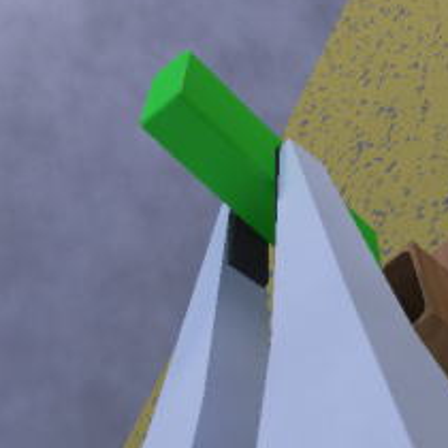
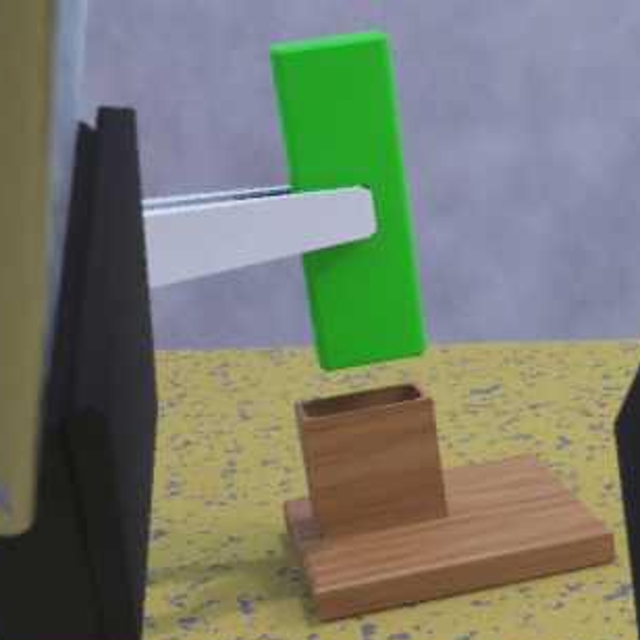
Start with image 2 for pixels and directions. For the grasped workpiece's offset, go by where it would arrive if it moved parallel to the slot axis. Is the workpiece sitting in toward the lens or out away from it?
out

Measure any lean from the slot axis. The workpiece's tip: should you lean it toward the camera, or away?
toward

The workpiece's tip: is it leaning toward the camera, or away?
away

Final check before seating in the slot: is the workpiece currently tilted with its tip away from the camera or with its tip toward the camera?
It is tilted with its tip 5° away from the camera.

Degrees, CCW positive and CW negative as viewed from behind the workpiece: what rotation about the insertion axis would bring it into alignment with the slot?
2°

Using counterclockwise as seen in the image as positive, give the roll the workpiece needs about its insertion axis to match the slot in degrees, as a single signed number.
2

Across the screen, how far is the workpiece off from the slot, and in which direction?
3 mm to the right
